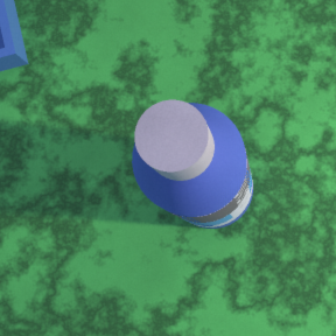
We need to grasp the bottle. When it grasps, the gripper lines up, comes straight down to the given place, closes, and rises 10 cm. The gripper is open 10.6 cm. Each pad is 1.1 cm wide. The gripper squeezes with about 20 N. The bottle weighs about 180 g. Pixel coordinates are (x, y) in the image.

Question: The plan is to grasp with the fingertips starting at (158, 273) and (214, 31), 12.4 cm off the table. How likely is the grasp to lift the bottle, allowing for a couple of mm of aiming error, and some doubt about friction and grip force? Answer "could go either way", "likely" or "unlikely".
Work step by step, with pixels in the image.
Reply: Way in: clear.
The fingers overlap it by 2.4 cm from their tips.
Width at the pads: 2.7 cm
Once gripped, the pads press on it head-on.
Weight: about 180 g
Center of mass: (200, 172), 0.3 cm horizontally from the middle of where it's gripped
The pads can hold that.
Answer: likely
